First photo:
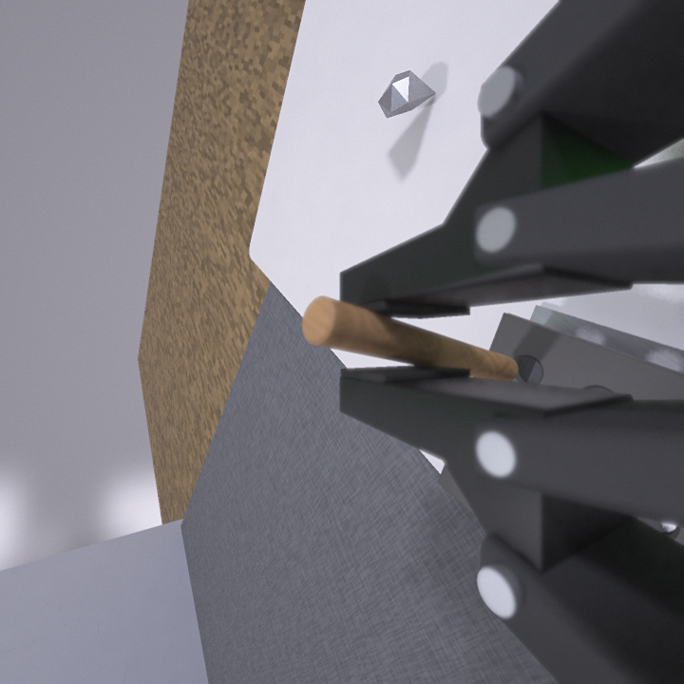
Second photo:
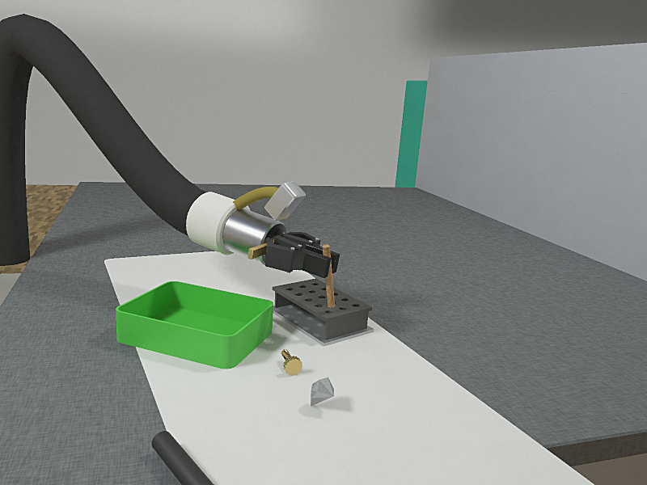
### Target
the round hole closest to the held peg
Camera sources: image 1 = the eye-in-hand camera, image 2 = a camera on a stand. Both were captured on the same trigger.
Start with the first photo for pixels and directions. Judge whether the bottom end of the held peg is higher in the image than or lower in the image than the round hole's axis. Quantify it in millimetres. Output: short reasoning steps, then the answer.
Tip at (504, 369), round hole at (525, 371)
Gap along the axis ≈ 7.8 mm
Pushed straight in, it lands at (516, 368)
Its miss has a component of 3.8 px toward the top of the picture
Scale that way ≈ 3.08 px/mm
Offset = 3.8 / 3.08 = 1.2 mm
Answer: Higher, 1.2 mm
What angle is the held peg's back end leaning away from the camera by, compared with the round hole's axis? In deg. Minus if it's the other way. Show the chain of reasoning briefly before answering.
Tip at (504, 369)
50 mm back along its center line: (411, 345)
If it were straight, that would be at (394, 379)
The difference has a component of 18.7 px nearer to the camera
At about 3.3 px/mm, that's 18.7 / 3.3 = 5.7 mm
Its back end leans asin(5.7 / 50) = 7° that way, so its tip points further from the camera
Answer: -7
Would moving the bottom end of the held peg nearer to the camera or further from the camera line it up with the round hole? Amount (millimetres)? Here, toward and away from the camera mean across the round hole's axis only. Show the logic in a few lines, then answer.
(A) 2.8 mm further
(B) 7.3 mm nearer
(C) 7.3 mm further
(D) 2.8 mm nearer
The first photo: tip at (504, 369), round hole at (525, 371)
The second photo: tip at (331, 306), round hole at (329, 311)
Let g be the gap along the axis, d the offset away from the first photo's camera, and s the offset downward in the first photo
s ≈ -1.2 mm
In the first photo it looks 5.8 mm out along the axis: 0.42 g + 0.91 d + 0.01 s = 5.8
In the second photo it looks 6.4 mm out along the axis: 0.92 g - 0.12 d + 0.37 s = 6.4
Solving: g = 7.8 mm, d = 2.8 mm
Answer: D
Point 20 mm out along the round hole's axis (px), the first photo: (493, 374)
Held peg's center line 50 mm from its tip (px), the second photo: (328, 267)
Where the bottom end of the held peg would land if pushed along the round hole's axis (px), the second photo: (331, 312)
